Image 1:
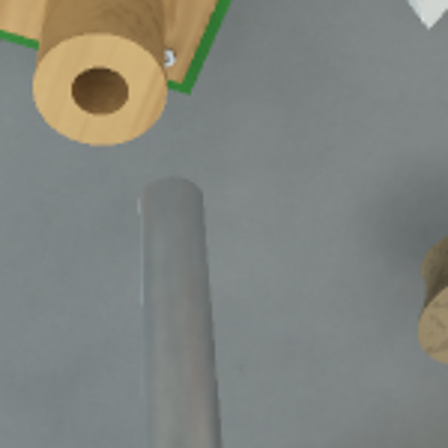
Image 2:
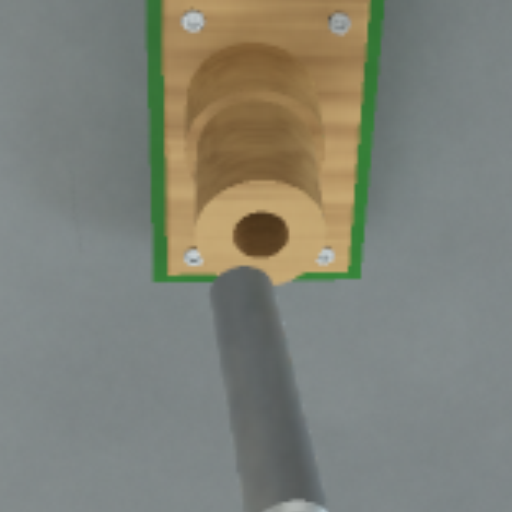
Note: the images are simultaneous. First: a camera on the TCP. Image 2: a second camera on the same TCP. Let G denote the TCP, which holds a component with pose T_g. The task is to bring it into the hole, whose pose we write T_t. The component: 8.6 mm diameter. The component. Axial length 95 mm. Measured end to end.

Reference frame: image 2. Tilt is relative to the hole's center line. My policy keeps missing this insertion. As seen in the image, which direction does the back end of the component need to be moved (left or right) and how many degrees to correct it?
Left, 6 degrees

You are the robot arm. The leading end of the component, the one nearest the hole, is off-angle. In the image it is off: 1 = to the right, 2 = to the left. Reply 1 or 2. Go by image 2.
2

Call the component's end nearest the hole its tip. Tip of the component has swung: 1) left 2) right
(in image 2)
1

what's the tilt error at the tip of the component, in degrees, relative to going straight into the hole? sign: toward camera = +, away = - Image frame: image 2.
-3°

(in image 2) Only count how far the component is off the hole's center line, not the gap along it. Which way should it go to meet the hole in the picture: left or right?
Right

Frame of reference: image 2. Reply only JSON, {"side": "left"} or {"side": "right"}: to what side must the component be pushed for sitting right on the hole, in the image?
{"side": "right"}

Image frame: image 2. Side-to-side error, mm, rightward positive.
-3.2 mm

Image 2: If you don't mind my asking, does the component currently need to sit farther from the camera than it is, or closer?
farther

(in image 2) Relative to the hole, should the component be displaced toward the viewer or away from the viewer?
Away from the viewer

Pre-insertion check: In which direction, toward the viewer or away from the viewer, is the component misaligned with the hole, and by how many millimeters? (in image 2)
Toward the viewer, 9.9 mm
